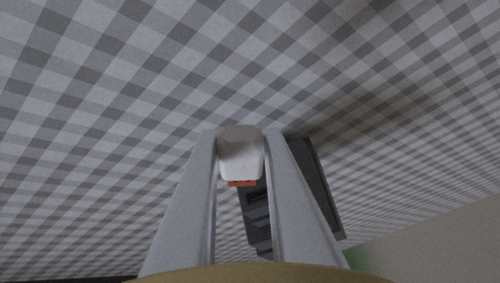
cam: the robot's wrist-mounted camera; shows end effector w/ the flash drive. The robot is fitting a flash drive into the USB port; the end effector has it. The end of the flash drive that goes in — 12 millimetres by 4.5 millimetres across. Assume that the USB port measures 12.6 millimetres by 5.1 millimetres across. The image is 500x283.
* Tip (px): [242, 181]
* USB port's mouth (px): [258, 195]
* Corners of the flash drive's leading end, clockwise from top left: [228, 177], [255, 176], [256, 185], [228, 186]
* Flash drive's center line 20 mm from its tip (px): [241, 161]
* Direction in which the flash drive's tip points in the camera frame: [-0.01, 0.49, 0.87]
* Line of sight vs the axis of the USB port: 25 degrees
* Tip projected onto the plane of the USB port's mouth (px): [260, 196]
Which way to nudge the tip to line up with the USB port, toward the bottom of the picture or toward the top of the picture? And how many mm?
1 mm up
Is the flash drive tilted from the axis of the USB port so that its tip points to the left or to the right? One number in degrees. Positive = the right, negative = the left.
-21
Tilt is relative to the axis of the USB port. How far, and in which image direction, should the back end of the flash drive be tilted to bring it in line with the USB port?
21° to the left
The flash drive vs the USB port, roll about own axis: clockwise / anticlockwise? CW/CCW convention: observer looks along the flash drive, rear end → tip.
Clockwise
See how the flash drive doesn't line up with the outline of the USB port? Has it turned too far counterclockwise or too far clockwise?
clockwise
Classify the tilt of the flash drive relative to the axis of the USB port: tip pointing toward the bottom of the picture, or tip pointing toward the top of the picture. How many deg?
4 degrees down
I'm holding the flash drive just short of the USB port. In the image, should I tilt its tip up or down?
Up
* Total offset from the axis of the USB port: 1 mm
